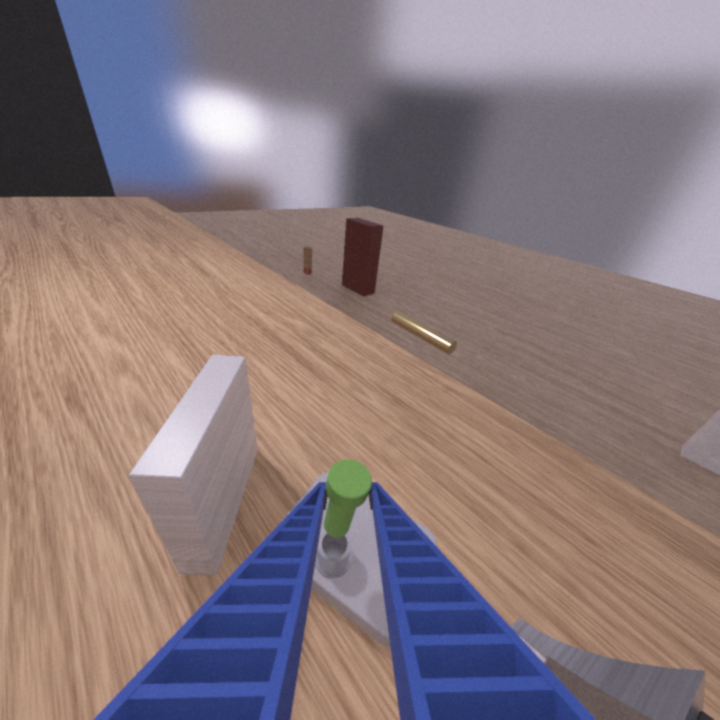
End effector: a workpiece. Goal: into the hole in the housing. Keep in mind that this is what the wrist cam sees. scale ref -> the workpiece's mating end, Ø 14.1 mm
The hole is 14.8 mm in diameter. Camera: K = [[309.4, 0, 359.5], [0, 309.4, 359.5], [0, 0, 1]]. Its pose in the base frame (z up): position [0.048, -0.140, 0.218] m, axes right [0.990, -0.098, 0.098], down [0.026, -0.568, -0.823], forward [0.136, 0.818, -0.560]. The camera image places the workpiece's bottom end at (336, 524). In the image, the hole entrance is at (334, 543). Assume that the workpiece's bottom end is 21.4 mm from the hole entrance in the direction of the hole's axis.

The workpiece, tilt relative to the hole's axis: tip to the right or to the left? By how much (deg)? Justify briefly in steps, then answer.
Tip at (336, 524)
30 mm back along its center line: (346, 491)
If it were straight, that would be at (340, 491)
The difference has a component of 5.9 px to the right
At about 2.08 px/mm, that's 5.9 / 2.08 = 2.8 mm
Its upper end leans asin(2.8 / 30) = 5° that way, so its tip points to the left
Answer: 5° left
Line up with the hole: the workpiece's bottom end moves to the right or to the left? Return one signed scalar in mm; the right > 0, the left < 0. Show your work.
Tip at (336, 524), hole at (334, 543)
Gap along the axis ≈ 21.4 mm
Pushed straight in, it lands at (334, 543)
Its miss has a component of 0.0 px to the right
Scale that way ≈ 1.74 px/mm
Offset = 0.0 / 1.74 = 0.0 mm
Answer: 0.0
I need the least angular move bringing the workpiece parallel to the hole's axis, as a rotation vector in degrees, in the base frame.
[0, -5, 0]
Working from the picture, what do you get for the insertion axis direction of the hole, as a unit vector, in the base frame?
[0.00, 0.00, -1.00]
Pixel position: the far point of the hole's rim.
(336, 530)
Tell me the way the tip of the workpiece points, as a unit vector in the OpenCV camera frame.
[-0.19, 0.82, 0.54]
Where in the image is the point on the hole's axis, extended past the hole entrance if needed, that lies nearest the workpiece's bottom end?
(336, 524)
